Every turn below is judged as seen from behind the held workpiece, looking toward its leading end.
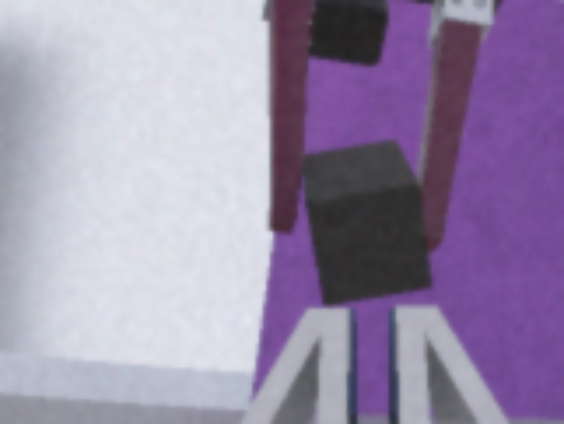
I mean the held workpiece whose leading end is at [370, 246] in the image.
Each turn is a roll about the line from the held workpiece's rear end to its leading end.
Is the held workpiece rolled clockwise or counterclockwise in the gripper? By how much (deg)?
clockwise, 18 degrees
